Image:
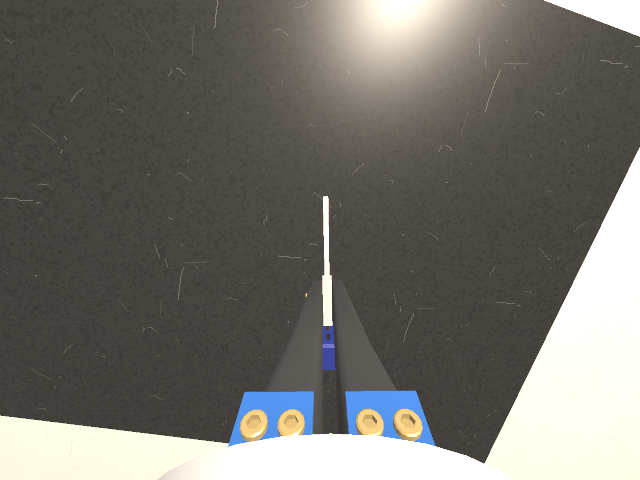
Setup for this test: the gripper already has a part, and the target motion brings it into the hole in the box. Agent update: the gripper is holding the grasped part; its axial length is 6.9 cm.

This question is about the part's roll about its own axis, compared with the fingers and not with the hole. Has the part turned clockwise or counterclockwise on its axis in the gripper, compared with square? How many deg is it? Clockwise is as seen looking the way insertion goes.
Unclear from this view: somewhere between 31° clockwise and 8° counterclockwise. A closer look or another angle would help.

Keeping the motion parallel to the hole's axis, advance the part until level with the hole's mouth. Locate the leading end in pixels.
(328, 331)

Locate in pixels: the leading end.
(327, 328)

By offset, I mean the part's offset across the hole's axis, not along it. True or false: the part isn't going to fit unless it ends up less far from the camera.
True

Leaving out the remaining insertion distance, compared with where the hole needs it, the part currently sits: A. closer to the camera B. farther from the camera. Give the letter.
B

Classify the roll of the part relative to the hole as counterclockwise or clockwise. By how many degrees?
Unclear from this view: somewhere between 30° clockwise and 9° counterclockwise. I'd look again from closer, or from another side.

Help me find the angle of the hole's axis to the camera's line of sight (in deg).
46°

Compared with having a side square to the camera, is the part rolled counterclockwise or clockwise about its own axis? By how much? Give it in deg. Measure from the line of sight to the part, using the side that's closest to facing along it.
Hard to tell from this view: probably between 15° clockwise and 24° counterclockwise. A closer look or another angle would help.

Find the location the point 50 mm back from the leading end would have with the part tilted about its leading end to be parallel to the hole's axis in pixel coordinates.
(326, 239)

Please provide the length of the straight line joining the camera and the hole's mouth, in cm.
13.8 cm

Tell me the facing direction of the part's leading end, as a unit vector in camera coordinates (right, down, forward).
[0.03, 0.92, 0.39]

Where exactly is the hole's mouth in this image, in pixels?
(328, 336)
